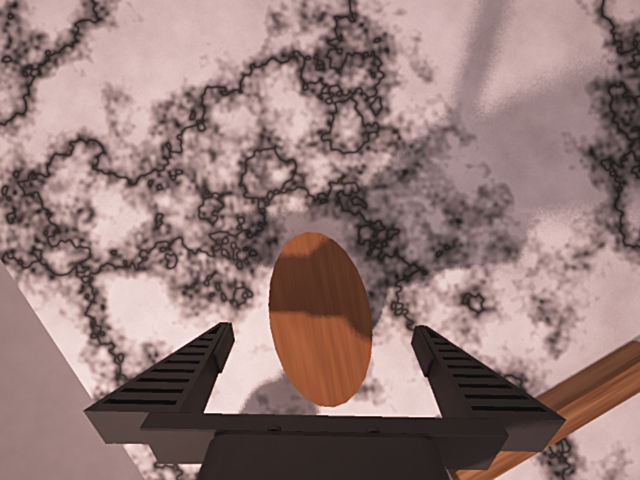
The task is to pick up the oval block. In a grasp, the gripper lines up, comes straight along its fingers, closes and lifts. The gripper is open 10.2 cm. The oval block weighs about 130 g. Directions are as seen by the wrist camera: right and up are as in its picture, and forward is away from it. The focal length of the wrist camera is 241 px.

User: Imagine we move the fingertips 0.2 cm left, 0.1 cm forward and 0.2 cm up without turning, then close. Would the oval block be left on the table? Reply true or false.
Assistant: true
